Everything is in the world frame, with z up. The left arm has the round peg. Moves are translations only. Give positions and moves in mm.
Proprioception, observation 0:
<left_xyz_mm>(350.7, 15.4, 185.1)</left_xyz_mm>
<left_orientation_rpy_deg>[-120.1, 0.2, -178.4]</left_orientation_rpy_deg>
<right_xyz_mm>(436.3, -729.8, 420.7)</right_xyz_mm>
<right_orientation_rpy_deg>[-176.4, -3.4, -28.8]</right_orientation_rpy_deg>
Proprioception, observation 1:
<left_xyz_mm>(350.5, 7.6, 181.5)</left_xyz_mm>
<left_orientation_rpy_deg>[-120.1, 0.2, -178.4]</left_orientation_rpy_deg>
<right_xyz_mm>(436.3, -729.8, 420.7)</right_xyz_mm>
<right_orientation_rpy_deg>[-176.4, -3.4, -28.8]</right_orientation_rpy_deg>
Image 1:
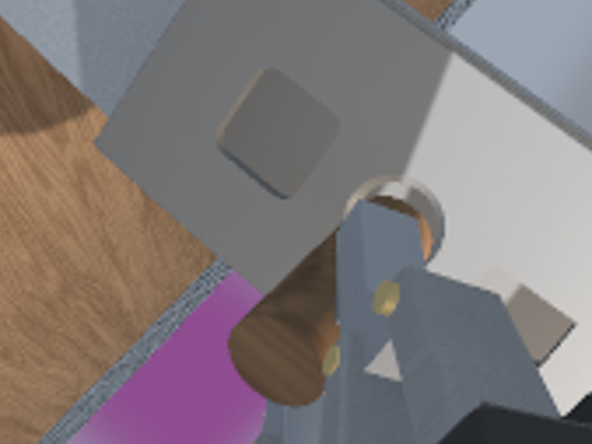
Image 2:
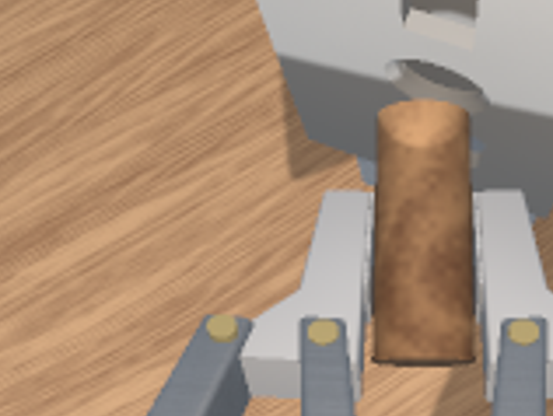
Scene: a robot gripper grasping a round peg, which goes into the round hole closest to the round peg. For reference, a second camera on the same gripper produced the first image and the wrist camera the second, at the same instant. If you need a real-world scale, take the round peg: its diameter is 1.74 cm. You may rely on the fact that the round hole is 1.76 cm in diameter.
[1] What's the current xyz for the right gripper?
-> (436.3, -729.8, 420.7)

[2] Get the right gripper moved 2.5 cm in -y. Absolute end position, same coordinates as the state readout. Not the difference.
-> (436.3, -754.8, 420.7)
